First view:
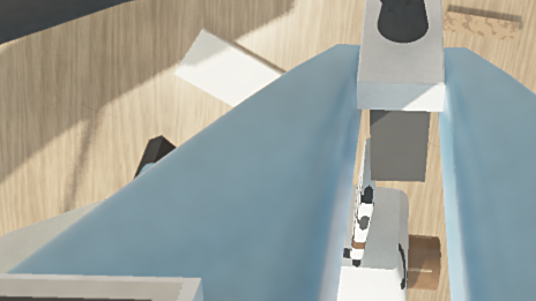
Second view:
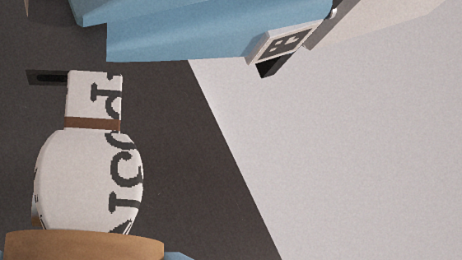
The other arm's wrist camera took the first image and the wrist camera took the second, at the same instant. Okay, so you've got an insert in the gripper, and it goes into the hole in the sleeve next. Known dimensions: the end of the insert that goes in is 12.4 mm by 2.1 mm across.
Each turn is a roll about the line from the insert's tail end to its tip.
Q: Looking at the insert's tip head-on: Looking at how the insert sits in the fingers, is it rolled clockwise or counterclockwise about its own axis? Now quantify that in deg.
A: 0.2° counterclockwise
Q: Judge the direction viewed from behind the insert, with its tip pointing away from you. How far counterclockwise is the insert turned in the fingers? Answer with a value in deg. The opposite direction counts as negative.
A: -0.2
